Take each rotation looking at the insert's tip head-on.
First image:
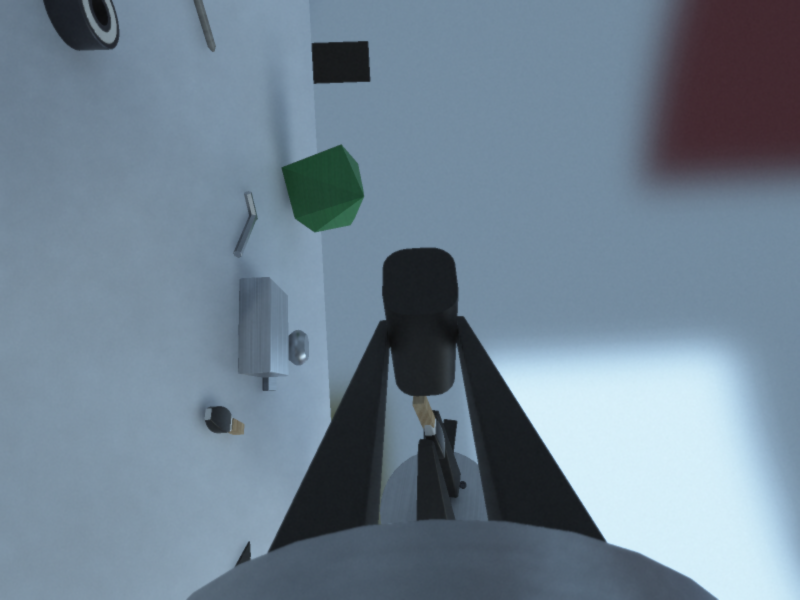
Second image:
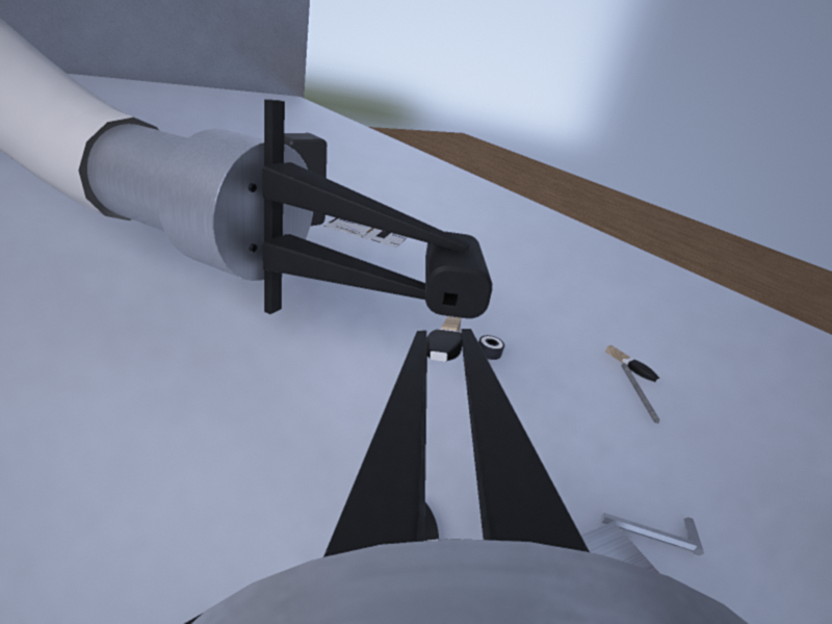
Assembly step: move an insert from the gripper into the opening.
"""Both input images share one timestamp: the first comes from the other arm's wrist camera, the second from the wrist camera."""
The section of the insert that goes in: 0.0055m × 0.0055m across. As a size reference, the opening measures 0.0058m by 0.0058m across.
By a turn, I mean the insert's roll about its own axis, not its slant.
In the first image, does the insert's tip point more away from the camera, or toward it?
toward
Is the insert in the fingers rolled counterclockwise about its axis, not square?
yes
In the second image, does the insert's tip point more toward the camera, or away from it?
away
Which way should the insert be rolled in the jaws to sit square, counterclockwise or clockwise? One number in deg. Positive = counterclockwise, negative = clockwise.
-7.8
